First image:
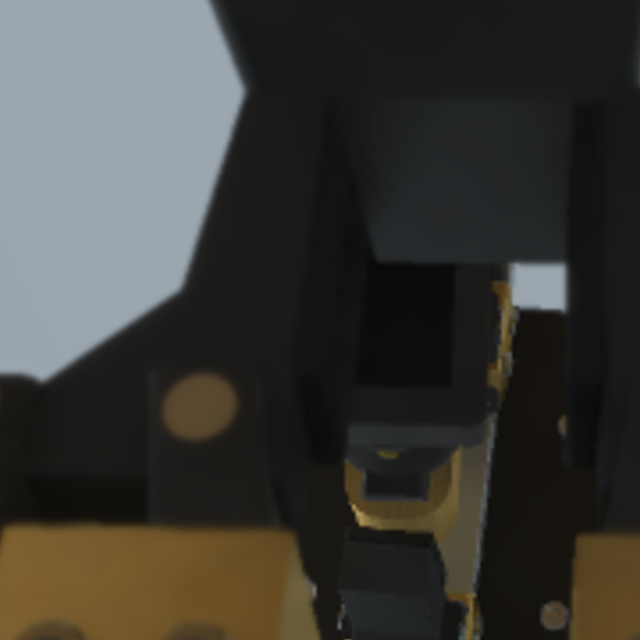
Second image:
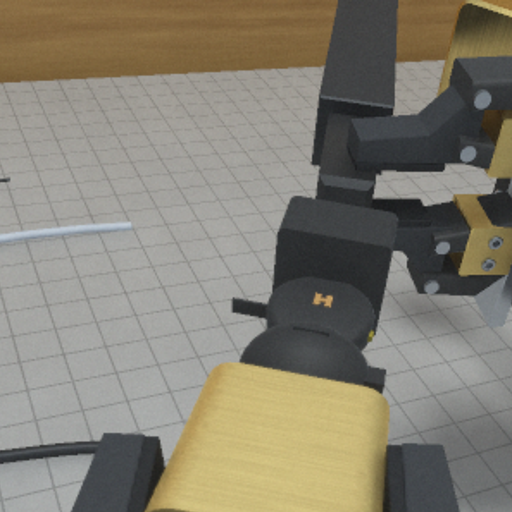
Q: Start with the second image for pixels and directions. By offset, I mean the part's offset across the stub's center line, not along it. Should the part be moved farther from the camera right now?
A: Yes
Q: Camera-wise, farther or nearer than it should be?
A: Nearer
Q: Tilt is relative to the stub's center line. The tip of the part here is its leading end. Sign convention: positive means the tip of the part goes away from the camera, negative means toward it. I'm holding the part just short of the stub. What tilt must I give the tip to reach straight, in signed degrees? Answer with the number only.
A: -2
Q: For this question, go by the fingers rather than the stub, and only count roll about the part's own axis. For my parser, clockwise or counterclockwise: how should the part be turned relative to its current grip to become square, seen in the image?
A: counterclockwise
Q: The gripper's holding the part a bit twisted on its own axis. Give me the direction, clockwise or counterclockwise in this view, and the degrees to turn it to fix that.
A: Counterclockwise, 5°
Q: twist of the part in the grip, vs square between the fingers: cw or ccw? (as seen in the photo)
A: cw
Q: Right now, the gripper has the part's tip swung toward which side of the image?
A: Right
